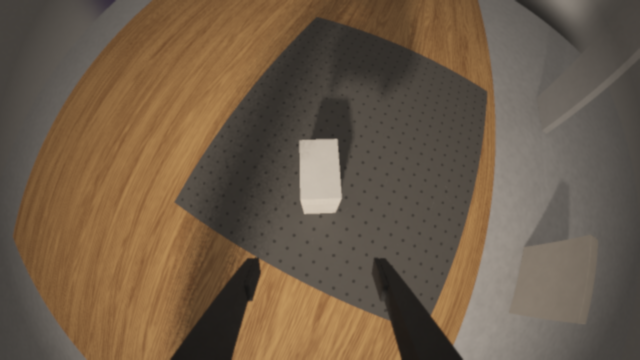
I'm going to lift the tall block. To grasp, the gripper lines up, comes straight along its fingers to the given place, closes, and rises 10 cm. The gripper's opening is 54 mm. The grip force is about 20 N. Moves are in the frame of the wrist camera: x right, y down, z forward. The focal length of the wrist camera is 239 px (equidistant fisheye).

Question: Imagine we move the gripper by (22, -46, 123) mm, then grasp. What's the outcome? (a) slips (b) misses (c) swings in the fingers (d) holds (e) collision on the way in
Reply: e
